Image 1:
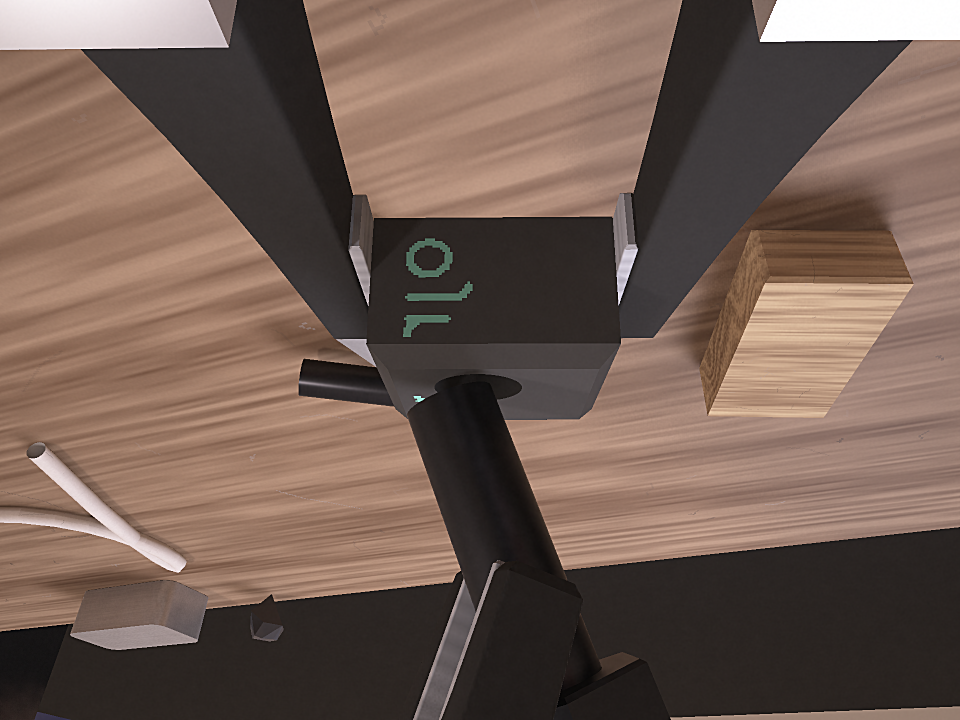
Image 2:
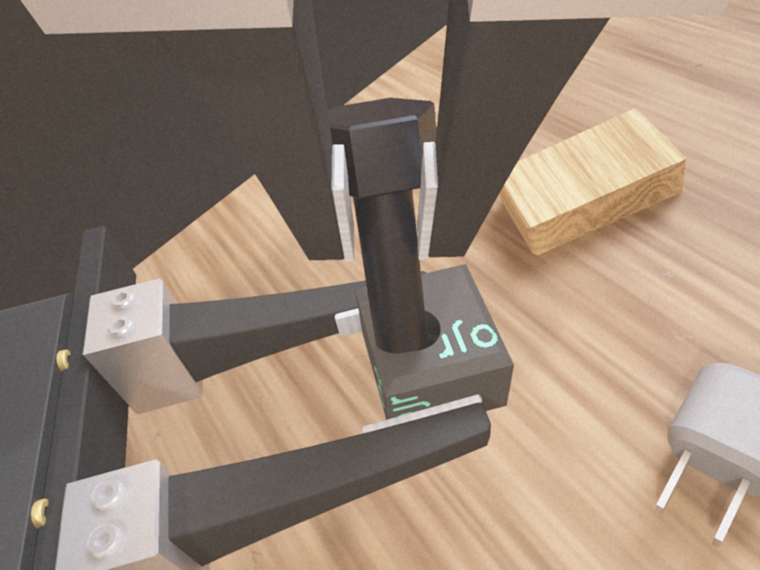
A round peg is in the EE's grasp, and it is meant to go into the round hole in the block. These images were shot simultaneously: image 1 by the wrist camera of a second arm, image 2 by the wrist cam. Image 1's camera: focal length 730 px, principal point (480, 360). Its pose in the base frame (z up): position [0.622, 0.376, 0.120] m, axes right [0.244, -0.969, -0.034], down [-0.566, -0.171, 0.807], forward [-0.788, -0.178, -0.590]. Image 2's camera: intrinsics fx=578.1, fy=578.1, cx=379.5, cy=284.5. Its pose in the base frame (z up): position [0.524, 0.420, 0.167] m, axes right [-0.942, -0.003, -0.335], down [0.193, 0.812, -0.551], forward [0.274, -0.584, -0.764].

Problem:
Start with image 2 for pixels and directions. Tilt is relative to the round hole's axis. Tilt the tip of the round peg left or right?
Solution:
Left
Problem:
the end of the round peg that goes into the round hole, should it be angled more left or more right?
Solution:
left
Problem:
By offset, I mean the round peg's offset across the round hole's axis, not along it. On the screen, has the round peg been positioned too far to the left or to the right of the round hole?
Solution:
It has been positioned too far to the left.
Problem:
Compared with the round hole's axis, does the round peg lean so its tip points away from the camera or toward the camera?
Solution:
toward
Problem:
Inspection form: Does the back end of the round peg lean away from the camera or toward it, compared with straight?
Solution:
The back end leans 21° away from the camera.
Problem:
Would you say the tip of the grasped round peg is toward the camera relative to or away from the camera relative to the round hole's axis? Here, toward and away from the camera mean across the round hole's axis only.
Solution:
toward
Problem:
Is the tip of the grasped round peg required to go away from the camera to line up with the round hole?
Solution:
yes
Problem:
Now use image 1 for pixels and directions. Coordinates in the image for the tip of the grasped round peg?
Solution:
(449, 401)
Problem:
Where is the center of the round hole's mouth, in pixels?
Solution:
(478, 388)
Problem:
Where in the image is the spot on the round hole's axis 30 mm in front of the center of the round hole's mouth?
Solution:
(477, 658)
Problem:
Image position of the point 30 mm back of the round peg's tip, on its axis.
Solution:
(548, 667)
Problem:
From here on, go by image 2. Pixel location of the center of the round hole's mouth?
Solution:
(414, 329)
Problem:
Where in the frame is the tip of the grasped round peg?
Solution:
(401, 337)
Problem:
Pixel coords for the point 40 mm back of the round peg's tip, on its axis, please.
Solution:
(374, 129)
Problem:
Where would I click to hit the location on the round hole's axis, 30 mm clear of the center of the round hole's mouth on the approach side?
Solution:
(408, 217)
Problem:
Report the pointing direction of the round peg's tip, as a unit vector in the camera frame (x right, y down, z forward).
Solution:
[0.12, 0.88, 0.47]
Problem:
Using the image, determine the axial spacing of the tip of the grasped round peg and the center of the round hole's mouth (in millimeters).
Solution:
2.7 mm
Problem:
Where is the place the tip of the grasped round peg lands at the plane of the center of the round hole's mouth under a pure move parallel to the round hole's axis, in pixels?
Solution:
(401, 345)
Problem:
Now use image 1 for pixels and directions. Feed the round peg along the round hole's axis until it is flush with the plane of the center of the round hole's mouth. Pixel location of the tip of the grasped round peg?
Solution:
(449, 379)
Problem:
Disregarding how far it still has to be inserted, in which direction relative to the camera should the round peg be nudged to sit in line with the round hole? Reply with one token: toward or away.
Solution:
away
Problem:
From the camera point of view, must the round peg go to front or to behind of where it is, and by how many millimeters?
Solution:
To behind, 3.4 mm
